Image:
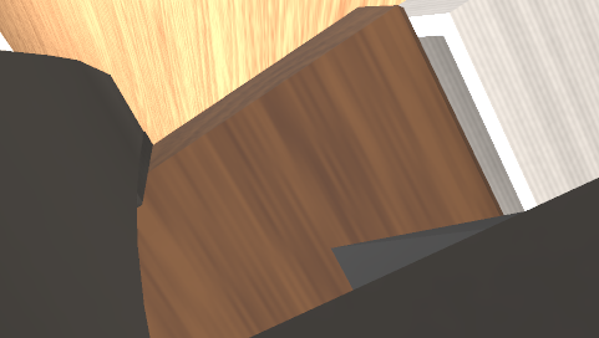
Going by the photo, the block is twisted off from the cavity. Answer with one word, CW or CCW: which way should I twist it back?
CCW
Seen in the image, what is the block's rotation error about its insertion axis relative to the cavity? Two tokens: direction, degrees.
clockwise 2
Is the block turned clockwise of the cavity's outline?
Yes.
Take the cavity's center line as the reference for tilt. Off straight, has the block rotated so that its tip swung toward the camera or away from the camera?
Toward the camera
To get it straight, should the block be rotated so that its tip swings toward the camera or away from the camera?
Away from the camera
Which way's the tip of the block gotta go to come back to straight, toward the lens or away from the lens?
Away
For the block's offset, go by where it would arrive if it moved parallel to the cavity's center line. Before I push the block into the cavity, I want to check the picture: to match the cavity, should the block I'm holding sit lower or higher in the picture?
lower
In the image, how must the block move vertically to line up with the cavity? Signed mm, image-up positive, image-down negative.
-6.8 mm
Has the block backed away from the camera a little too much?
No
